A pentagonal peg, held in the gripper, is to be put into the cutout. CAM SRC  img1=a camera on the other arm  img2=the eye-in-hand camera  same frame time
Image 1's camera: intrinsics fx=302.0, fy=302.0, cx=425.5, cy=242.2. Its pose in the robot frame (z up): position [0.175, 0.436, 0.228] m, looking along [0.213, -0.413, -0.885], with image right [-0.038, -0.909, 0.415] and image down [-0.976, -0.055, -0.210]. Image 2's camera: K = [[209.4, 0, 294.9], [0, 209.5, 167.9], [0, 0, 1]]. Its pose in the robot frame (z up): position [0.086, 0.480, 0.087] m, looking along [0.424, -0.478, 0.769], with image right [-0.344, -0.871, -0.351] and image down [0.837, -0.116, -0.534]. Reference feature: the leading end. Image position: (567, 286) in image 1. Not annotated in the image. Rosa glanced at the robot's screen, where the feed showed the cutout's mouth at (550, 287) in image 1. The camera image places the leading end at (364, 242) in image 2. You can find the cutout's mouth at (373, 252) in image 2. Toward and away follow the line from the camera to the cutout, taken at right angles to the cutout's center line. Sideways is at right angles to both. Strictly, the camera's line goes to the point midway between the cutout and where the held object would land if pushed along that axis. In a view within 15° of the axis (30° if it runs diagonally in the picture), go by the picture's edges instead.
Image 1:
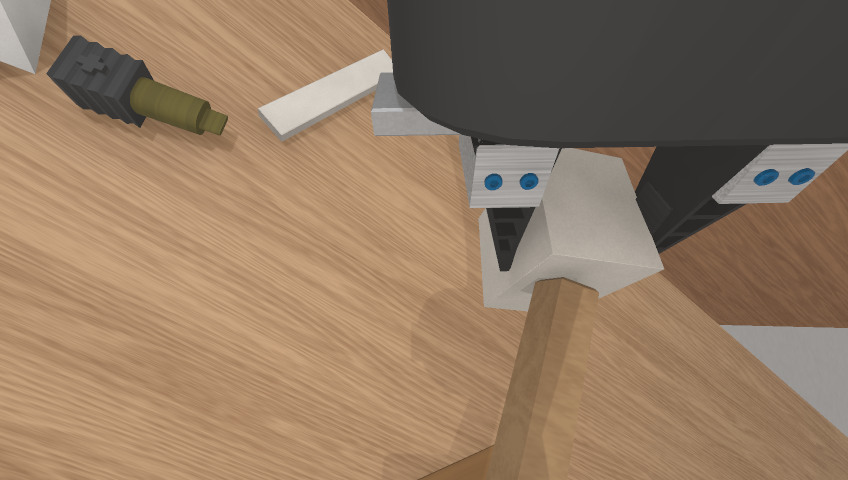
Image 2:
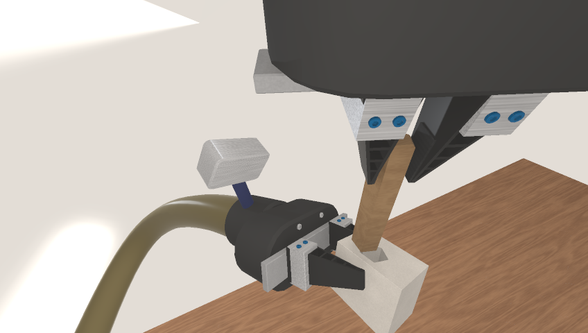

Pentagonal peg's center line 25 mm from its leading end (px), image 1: (550, 367)
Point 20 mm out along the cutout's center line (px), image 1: (561, 347)
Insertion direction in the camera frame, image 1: [0.03, -0.87, 0.49]
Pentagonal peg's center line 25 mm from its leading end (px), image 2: (371, 221)
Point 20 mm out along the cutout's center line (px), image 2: (379, 228)
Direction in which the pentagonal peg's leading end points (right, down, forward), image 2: [0.03, 0.79, 0.61]
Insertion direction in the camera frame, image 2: [-0.08, 0.95, 0.31]
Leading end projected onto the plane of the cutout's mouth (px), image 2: (363, 245)
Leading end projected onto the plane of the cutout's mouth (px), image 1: (565, 278)
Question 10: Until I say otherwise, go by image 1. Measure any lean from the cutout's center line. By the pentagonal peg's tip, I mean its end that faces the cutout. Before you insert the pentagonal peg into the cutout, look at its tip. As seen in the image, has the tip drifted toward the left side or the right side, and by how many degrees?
The right side, 20.4 degrees
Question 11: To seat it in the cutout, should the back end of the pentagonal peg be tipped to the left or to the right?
right
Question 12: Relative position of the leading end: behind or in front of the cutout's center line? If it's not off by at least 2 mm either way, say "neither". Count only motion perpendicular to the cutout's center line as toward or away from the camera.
In front
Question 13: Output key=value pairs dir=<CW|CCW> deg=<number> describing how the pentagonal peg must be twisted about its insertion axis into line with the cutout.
dir=CCW deg=12.0
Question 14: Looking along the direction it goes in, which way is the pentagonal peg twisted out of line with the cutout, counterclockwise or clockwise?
It's twisted 12.0° clockwise out of line.
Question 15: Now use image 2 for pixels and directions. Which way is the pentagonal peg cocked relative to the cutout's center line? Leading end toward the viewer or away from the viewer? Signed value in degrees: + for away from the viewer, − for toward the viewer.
20.2
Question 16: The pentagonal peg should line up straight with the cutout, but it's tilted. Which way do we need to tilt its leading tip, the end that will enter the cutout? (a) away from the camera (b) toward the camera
b
